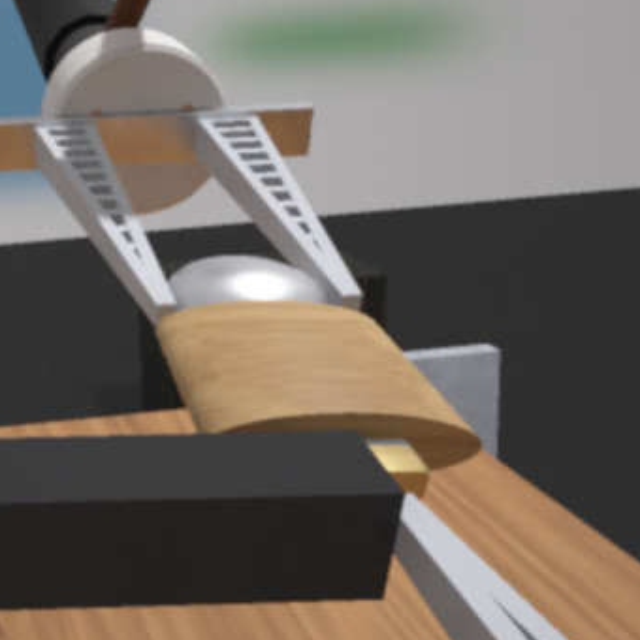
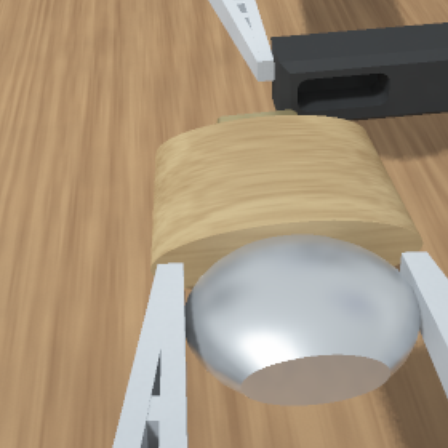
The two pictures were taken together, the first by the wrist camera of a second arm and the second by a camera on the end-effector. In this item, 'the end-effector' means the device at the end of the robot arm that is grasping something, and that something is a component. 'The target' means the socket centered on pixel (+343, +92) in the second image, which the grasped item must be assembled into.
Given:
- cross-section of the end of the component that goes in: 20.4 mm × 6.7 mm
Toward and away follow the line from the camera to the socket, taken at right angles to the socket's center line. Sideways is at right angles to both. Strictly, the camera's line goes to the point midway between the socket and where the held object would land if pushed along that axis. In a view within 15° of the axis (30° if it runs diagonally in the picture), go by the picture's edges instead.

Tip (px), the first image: (369, 486)
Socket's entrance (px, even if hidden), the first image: (245, 469)
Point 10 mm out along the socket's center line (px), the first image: (224, 430)
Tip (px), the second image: (256, 124)
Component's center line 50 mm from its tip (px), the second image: (290, 271)
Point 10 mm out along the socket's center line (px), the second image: (354, 115)
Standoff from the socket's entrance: 2 mm
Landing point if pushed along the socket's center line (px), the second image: (255, 119)
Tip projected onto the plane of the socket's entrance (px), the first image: (376, 495)
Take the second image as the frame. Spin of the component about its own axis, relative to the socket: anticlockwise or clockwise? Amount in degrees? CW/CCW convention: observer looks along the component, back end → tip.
Anticlockwise, 1°
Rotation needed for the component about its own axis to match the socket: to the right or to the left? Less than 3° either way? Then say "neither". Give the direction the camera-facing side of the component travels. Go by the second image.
neither
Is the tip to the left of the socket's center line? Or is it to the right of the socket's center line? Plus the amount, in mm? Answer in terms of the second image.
Left, 23 mm
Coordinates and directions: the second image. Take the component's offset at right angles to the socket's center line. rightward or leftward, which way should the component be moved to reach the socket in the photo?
rightward
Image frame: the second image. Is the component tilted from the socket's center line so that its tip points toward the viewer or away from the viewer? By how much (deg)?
Away, 3°
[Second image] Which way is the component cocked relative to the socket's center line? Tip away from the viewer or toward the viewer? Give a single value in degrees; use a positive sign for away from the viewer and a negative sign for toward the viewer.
3
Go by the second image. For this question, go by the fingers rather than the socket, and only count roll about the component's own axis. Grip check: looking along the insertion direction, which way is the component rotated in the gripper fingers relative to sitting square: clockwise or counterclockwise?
Counterclockwise
